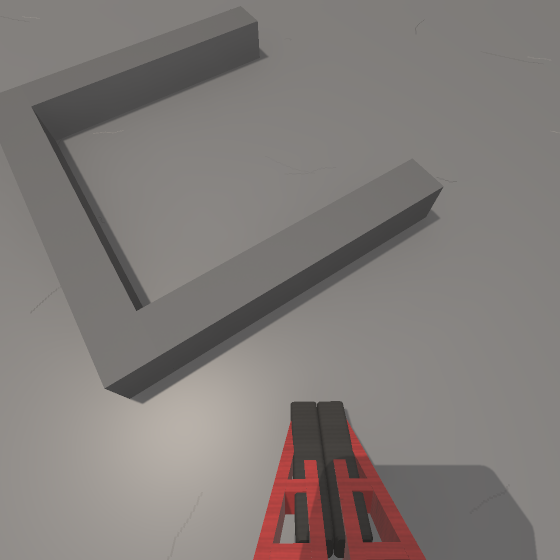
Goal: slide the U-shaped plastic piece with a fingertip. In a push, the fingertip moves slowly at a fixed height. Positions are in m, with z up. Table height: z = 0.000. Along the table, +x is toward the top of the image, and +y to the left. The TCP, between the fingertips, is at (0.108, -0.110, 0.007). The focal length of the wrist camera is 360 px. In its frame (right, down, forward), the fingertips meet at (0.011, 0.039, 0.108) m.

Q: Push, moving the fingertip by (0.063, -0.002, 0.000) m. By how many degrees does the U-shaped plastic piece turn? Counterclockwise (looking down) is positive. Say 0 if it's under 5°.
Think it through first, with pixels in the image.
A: The push goes from (316, 409) to (314, 233).
In the image, it goes mostly up.
The center of mass is at (161, 173). Projected to the push's height, it's at (162, 177).
The push's line passes right of the center of mass.
Pushing up, right of the center of mass, turns it counterclockwise.
Answer: 10

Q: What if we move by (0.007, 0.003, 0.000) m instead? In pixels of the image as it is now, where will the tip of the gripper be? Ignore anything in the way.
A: (306, 386)

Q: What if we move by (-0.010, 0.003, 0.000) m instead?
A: (308, 448)

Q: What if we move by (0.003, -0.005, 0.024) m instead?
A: (343, 385)
